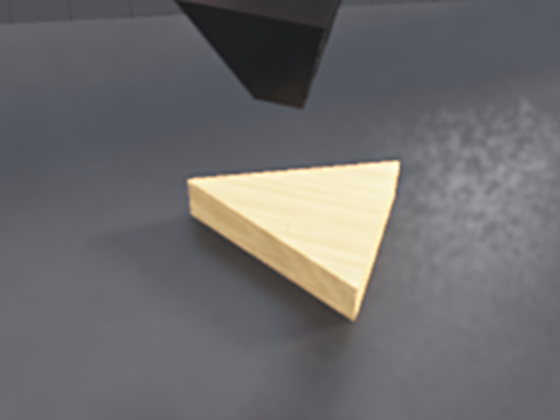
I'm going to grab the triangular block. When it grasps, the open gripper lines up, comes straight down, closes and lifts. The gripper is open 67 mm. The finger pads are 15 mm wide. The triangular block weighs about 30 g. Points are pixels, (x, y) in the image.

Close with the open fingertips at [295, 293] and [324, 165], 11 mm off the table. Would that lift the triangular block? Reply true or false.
true
